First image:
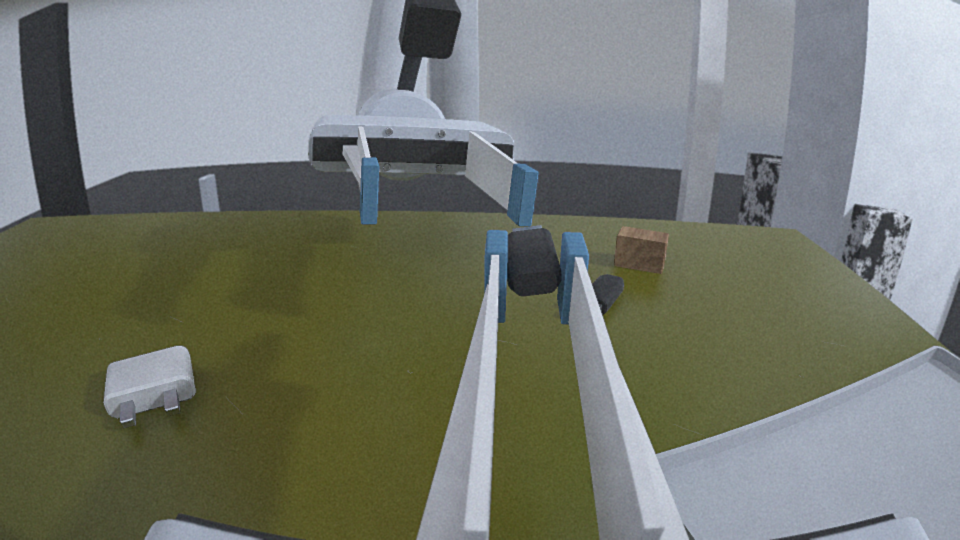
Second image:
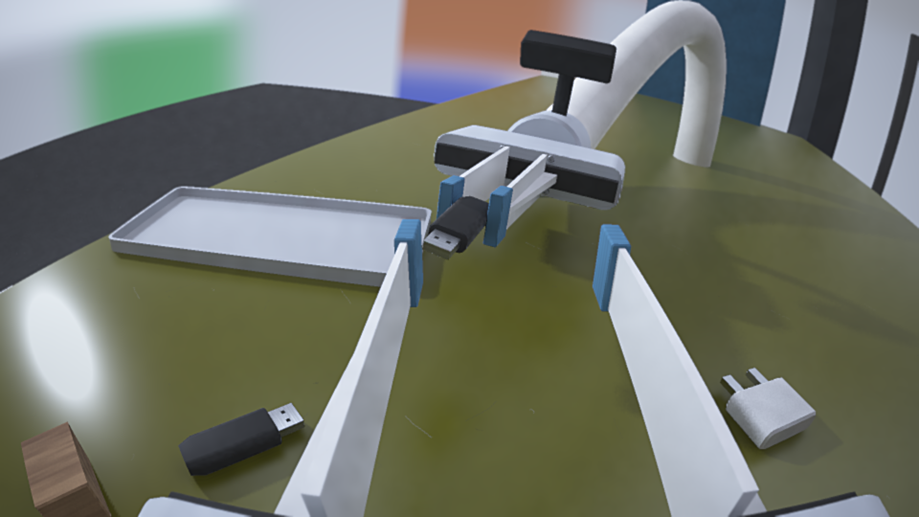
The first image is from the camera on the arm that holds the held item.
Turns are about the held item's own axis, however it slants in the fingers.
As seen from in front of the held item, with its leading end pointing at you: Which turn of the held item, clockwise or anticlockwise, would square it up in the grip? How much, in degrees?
anticlockwise, 8.7°
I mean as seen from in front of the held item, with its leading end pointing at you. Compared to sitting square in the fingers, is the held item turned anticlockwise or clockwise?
clockwise
